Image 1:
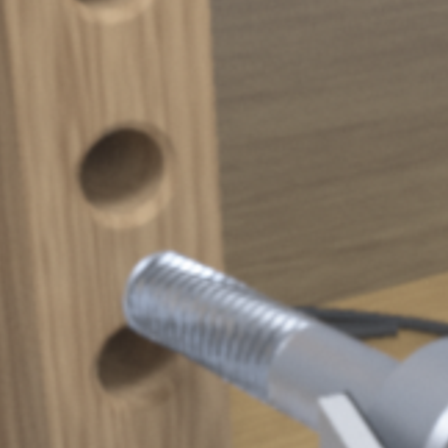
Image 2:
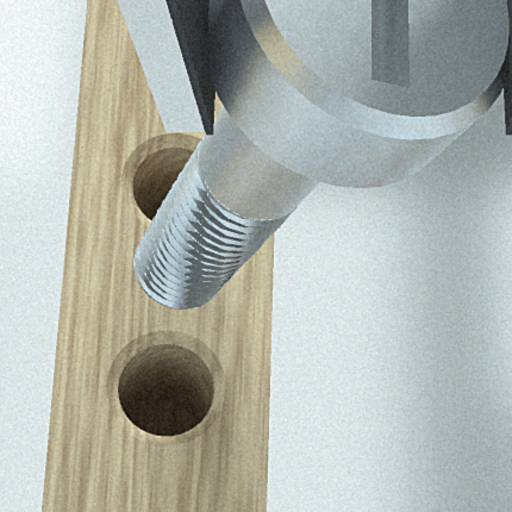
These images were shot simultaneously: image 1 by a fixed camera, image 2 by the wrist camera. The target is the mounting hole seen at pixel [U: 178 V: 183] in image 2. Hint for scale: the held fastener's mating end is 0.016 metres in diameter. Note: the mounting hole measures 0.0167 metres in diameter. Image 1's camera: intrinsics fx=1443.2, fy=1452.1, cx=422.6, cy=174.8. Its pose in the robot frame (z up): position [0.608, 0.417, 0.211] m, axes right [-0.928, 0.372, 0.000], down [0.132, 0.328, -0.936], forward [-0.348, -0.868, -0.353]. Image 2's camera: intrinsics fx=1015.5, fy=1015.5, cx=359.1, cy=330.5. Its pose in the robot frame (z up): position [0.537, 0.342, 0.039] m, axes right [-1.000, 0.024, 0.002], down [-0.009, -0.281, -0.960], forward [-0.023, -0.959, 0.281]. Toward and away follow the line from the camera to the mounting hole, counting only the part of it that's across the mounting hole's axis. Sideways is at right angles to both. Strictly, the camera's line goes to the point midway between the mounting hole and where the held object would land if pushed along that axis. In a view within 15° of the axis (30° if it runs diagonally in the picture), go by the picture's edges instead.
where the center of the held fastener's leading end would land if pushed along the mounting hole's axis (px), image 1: [137, 273]
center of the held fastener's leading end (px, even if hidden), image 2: [178, 267]
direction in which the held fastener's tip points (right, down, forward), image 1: [-0.70, -0.25, 0.68]
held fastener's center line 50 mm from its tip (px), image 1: [337, 386]
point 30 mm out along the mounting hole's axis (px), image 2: [188, 105]

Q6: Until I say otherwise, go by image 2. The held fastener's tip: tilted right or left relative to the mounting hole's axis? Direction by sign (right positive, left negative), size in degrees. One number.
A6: -11
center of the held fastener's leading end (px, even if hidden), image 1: [157, 291]
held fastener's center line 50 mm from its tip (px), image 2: [273, 142]
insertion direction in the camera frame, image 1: [-0.55, -0.30, 0.78]

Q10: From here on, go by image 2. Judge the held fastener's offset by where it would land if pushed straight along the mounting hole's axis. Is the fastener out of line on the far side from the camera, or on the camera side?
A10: On the camera side, 19.6 mm.

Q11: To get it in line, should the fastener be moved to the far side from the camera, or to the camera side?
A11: To the far side from the camera, 19.6 mm.
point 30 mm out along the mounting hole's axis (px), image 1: [196, 228]

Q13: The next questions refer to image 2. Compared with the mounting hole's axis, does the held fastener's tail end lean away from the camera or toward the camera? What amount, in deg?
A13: away, 1 degree
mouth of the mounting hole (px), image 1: [127, 175]
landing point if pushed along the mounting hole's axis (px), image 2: [175, 284]
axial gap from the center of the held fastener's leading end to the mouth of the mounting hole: 9.4 mm
